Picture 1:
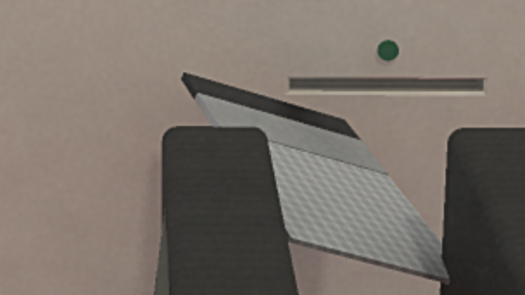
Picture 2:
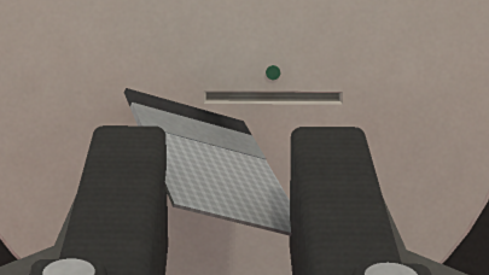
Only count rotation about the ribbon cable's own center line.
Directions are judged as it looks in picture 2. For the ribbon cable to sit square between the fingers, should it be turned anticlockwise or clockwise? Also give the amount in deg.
25 degrees anticlockwise
